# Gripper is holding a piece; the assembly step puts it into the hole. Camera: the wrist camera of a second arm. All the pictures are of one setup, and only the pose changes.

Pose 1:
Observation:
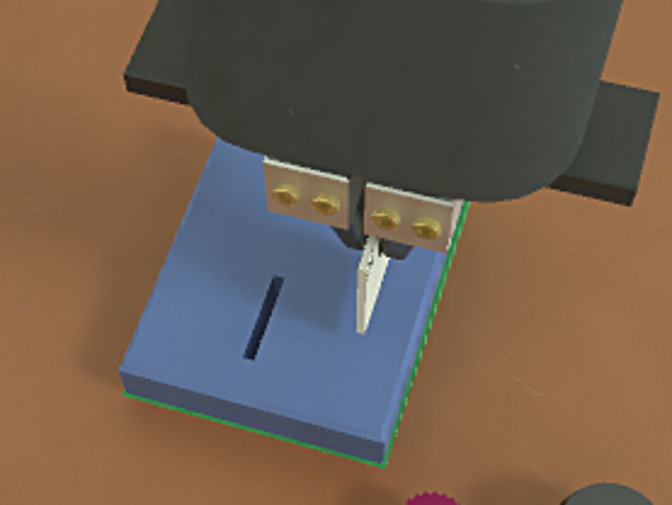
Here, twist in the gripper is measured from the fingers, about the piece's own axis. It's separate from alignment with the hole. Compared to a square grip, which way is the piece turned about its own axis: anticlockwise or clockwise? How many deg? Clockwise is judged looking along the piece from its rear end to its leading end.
0°

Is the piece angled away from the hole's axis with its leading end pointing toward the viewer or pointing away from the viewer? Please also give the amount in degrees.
3° away

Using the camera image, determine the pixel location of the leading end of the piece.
[374, 291]

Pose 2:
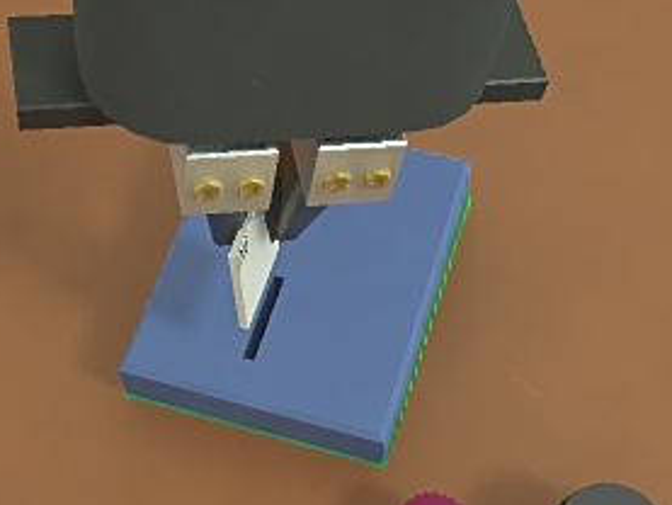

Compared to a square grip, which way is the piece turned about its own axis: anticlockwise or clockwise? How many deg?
28° clockwise

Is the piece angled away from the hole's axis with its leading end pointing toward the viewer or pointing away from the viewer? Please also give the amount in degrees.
0°

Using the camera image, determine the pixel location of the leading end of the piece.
[259, 286]

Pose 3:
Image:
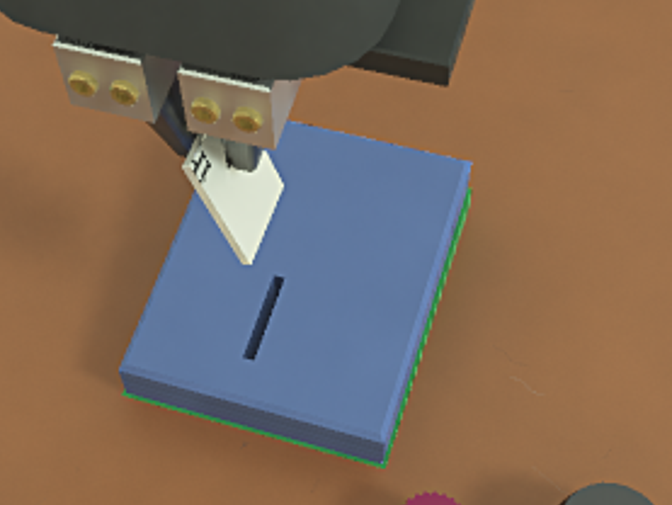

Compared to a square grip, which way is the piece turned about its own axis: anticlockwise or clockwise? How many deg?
1° clockwise

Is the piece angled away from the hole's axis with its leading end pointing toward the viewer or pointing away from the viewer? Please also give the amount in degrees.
13° toward

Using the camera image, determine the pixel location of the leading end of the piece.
[264, 225]

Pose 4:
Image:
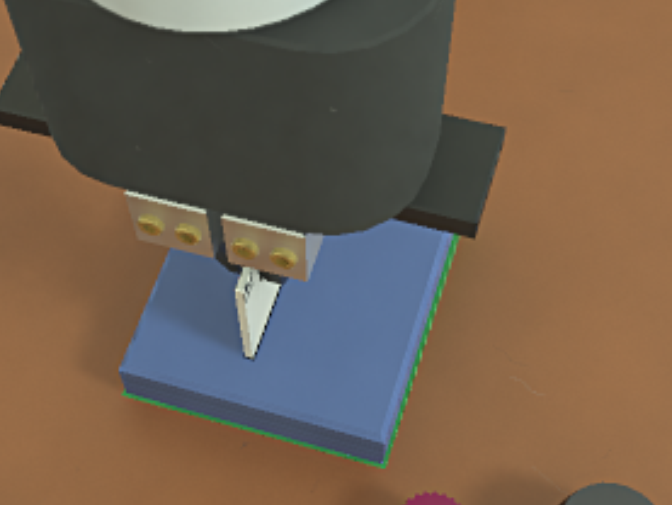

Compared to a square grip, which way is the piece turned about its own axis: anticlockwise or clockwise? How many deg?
0°

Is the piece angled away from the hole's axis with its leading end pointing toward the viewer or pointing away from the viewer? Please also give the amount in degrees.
0°

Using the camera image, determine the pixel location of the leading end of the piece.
[264, 316]

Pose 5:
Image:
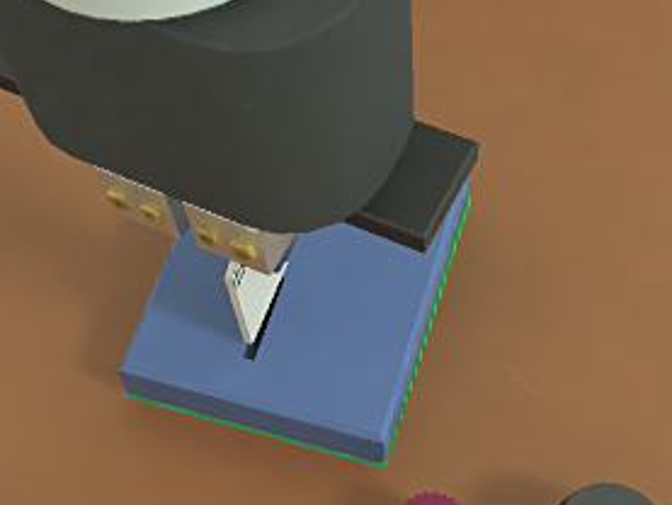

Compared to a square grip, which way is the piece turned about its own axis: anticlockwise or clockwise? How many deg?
7° anticlockwise

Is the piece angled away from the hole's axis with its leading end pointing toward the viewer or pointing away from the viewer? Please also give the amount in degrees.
0°

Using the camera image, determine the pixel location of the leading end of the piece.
[266, 302]

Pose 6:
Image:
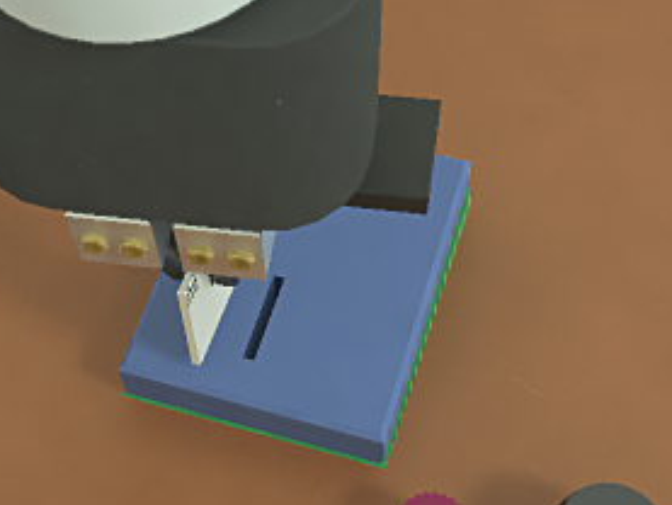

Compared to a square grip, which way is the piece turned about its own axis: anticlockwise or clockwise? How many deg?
10° clockwise

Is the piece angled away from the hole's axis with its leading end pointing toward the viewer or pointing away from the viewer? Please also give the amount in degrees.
2° toward

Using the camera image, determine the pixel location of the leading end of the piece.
[213, 325]

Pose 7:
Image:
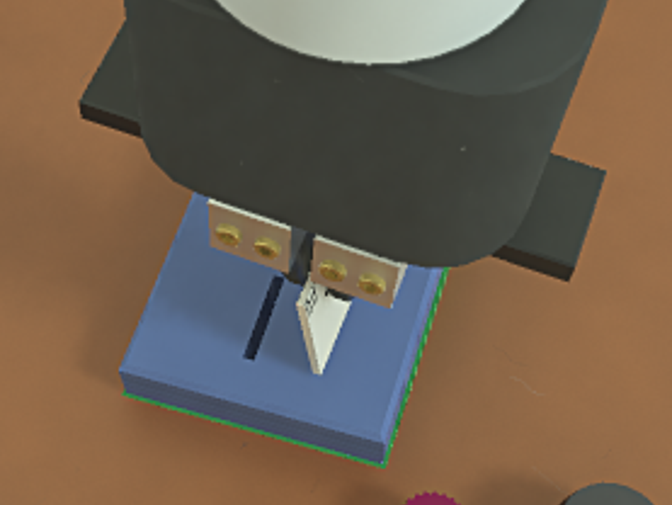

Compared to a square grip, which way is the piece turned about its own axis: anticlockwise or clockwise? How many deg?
0°

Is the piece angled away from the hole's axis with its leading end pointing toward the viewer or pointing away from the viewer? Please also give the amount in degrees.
2° toward

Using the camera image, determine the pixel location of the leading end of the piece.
[333, 333]

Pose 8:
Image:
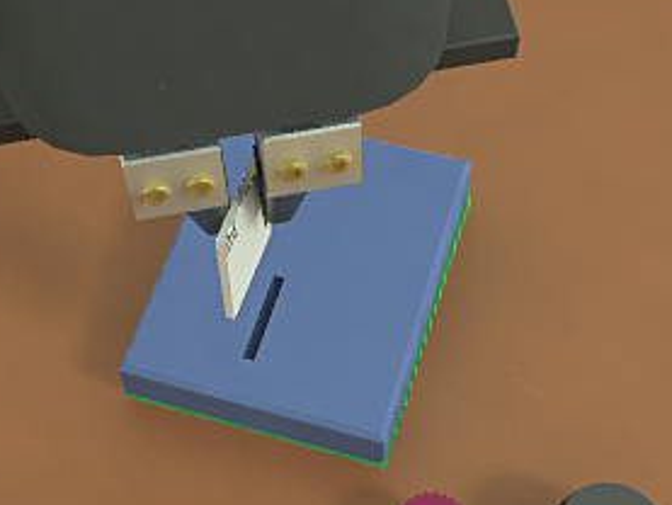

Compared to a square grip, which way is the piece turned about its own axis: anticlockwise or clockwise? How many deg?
29° clockwise

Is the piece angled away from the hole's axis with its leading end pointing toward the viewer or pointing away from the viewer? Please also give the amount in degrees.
1° away

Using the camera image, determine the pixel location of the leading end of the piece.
[248, 275]
